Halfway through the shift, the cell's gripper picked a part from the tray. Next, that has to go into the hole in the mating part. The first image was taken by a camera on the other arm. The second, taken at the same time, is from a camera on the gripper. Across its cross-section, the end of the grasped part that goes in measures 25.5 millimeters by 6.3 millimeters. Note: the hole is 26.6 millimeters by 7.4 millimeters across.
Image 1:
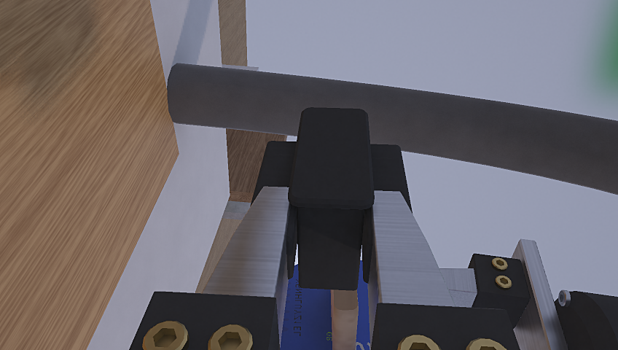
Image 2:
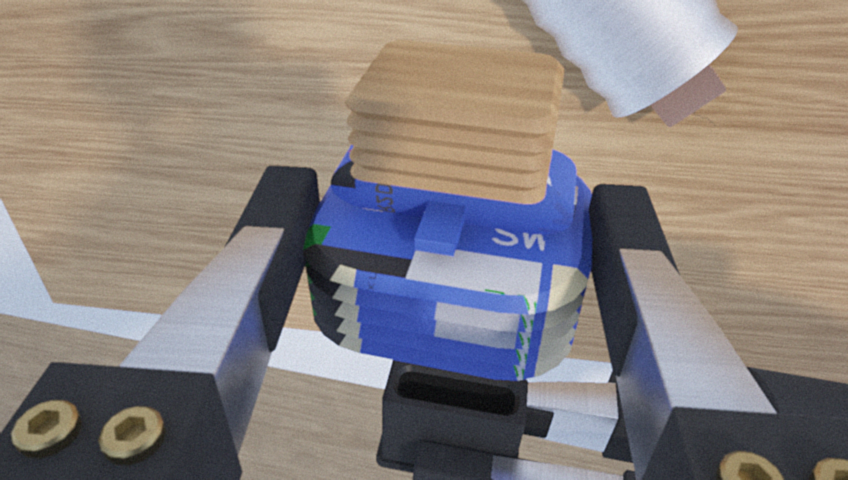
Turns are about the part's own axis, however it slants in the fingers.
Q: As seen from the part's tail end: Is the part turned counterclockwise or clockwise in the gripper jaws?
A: clockwise
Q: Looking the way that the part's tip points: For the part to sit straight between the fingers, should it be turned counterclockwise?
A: yes
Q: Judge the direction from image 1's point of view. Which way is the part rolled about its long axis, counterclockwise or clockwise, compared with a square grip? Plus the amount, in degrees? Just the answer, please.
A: 8.9° counterclockwise
